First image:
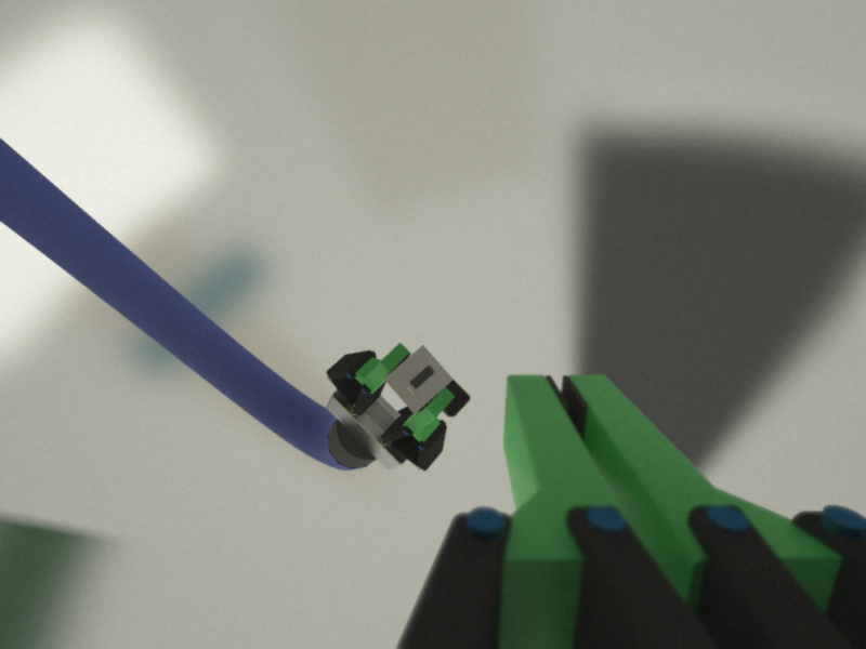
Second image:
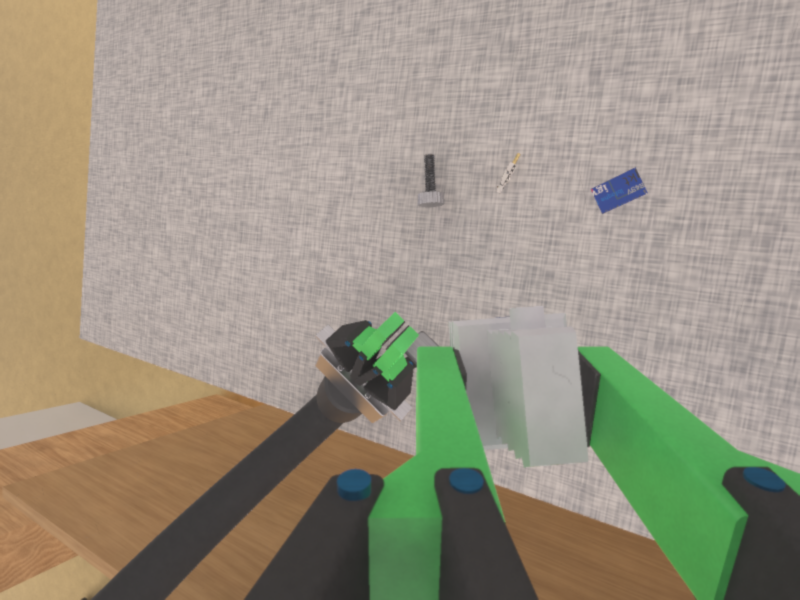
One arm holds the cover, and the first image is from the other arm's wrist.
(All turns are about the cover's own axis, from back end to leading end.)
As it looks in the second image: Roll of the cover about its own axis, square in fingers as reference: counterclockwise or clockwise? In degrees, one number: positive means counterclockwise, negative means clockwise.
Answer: +4

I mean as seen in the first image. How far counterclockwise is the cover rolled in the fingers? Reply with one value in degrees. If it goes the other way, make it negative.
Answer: -4

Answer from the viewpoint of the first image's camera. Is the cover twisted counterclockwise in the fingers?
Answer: No

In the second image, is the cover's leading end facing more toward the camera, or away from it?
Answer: Away

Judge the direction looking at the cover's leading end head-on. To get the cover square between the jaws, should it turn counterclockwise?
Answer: Yes
